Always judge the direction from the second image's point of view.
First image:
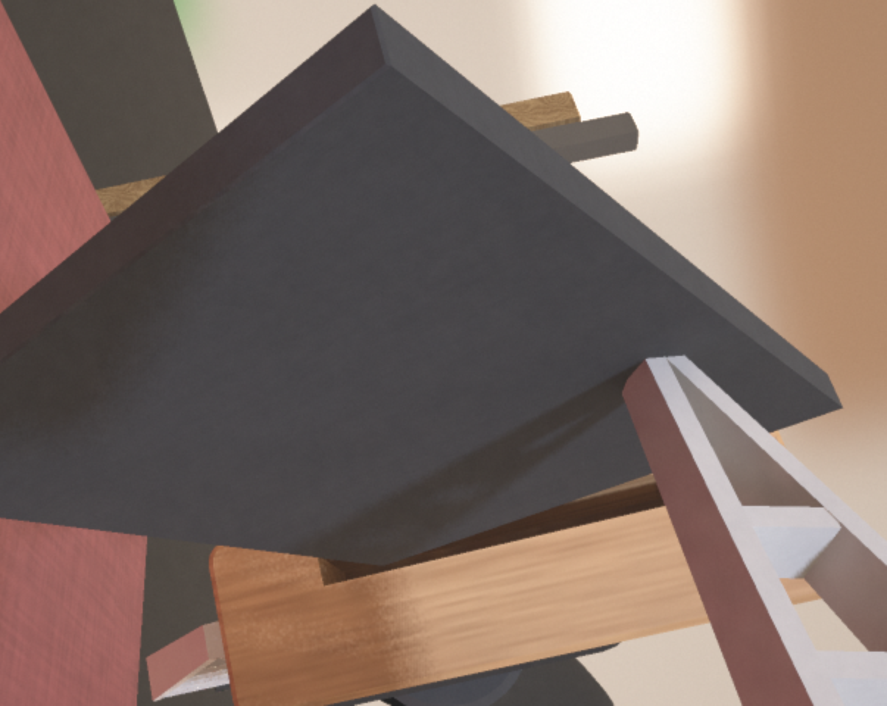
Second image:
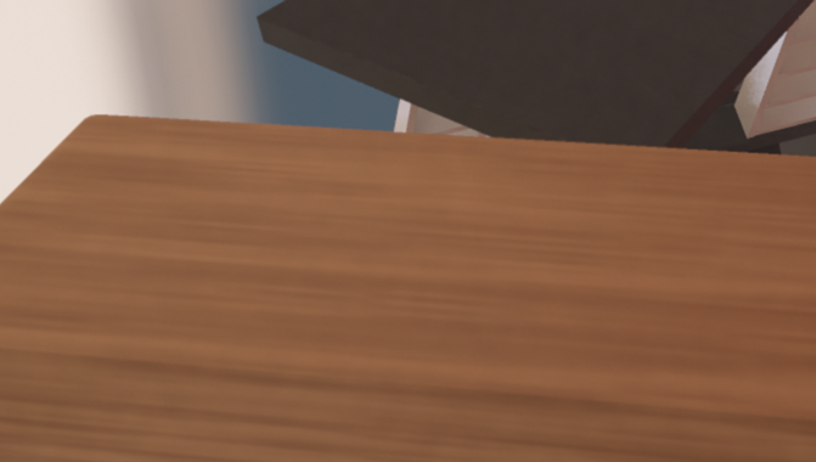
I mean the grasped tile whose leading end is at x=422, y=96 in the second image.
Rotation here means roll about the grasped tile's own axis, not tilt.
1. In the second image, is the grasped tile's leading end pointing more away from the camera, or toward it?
toward
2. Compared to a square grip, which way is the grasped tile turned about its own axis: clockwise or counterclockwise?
clockwise
